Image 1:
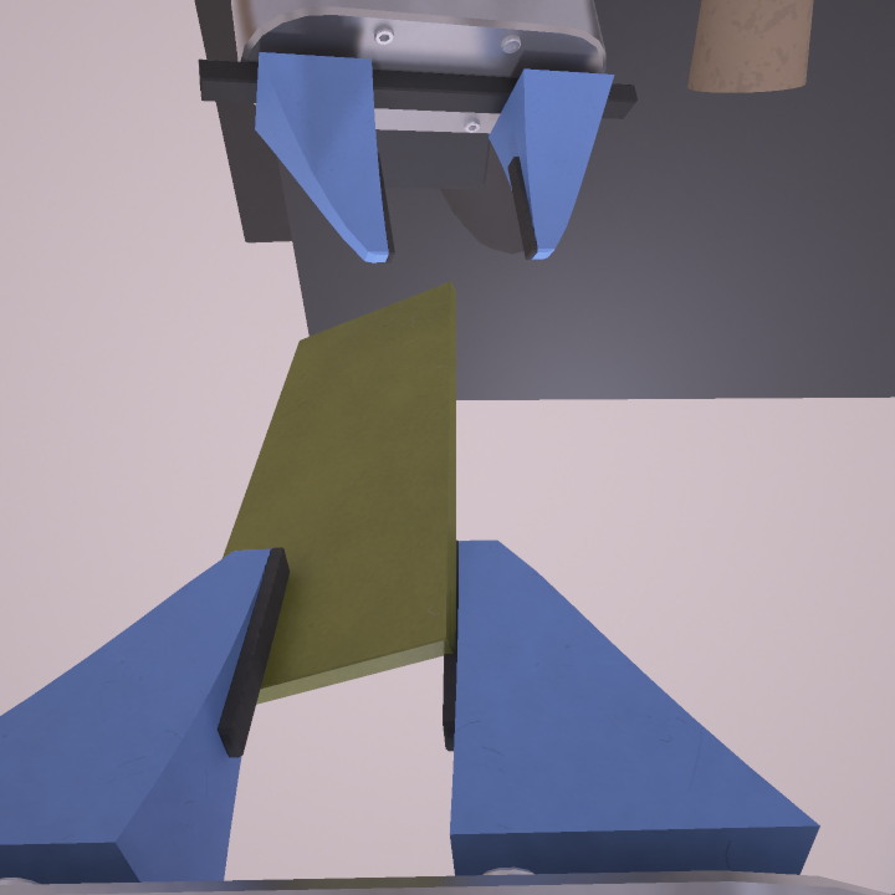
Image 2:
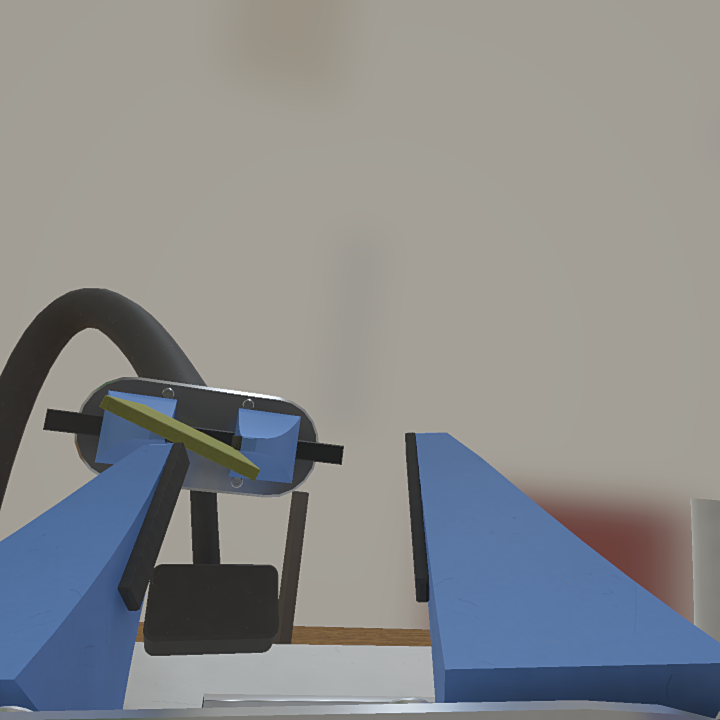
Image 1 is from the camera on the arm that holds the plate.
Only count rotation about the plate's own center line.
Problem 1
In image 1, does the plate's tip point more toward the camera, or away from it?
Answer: away
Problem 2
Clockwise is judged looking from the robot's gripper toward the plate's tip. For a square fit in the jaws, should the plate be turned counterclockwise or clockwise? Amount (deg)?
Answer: clockwise, 19 degrees
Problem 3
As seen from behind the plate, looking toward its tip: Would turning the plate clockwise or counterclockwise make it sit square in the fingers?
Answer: clockwise
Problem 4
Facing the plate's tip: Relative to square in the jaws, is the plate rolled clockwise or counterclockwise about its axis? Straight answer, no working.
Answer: clockwise
